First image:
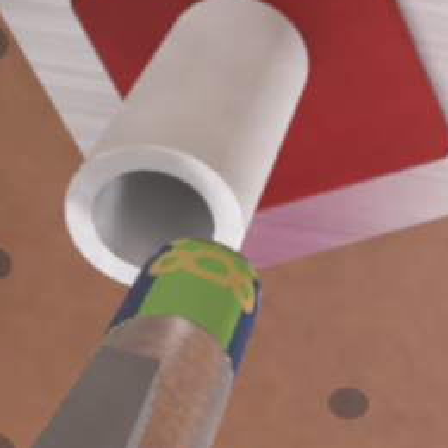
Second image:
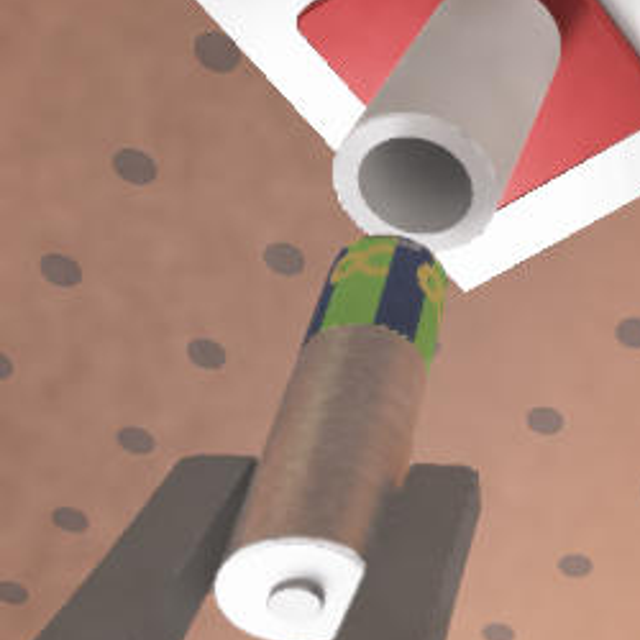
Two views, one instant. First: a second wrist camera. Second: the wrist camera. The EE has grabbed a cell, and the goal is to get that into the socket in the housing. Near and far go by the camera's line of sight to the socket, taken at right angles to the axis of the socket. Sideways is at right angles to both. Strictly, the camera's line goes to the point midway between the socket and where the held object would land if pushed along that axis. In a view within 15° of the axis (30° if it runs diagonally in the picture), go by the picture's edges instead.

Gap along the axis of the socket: 9.5 mm
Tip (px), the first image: (200, 290)
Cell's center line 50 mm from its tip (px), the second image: (297, 595)
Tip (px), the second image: (389, 279)
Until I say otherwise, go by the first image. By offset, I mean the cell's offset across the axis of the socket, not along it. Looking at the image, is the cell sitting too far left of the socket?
No
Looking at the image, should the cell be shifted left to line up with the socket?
Yes
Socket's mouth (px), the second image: (415, 186)
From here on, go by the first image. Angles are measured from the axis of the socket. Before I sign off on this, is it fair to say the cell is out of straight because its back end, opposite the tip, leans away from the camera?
No
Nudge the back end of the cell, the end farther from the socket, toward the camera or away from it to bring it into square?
Away from it
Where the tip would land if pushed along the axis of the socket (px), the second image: (410, 239)
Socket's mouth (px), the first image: (153, 221)
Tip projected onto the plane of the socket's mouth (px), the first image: (218, 247)
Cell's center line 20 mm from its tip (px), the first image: (159, 381)
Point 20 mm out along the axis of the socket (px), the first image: (103, 318)
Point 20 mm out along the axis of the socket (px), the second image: (367, 272)
